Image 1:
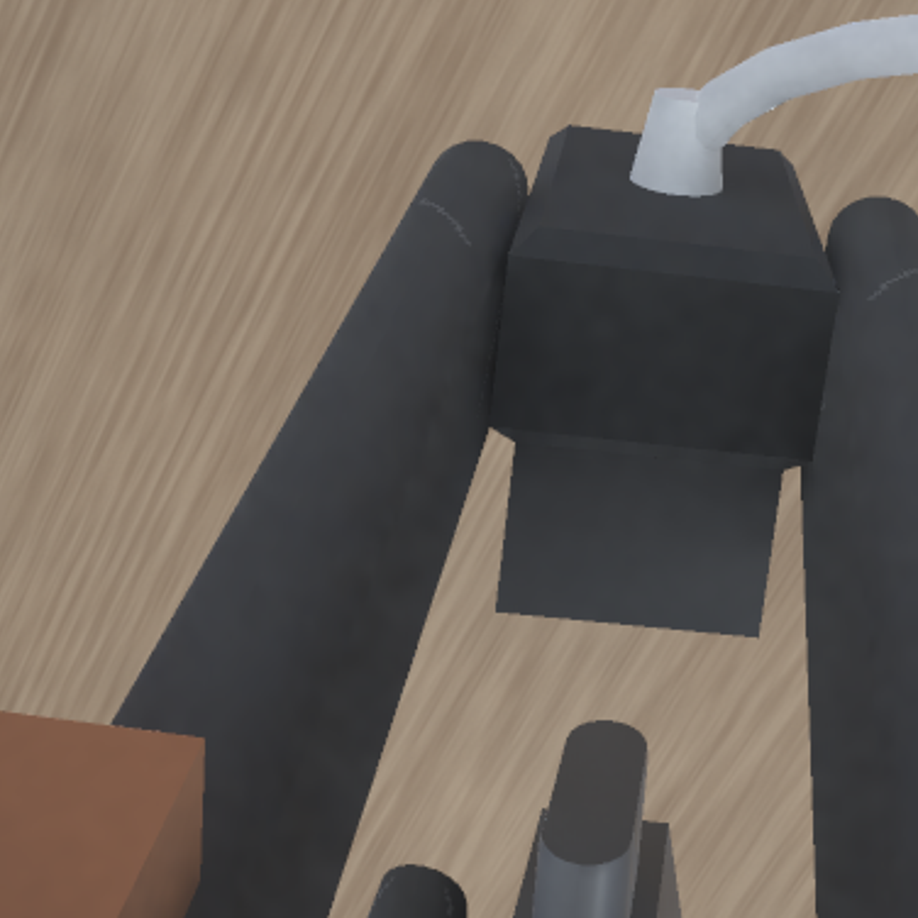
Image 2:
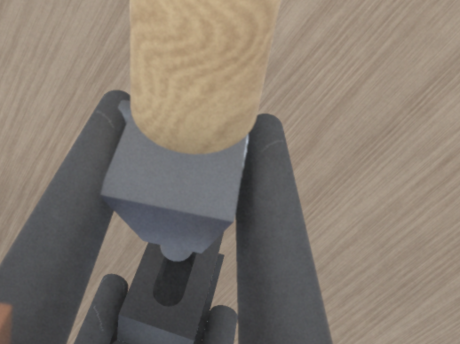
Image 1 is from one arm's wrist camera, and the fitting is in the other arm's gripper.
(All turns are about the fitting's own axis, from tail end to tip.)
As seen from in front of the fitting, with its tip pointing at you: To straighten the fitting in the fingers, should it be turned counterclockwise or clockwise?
Clockwise
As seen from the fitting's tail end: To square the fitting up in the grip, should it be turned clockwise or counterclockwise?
Counterclockwise
